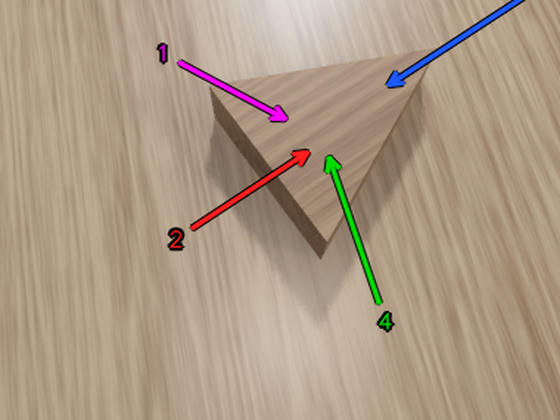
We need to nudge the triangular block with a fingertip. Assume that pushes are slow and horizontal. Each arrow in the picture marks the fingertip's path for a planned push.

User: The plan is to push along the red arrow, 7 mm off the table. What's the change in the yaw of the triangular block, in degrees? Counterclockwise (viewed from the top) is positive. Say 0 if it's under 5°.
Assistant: 0
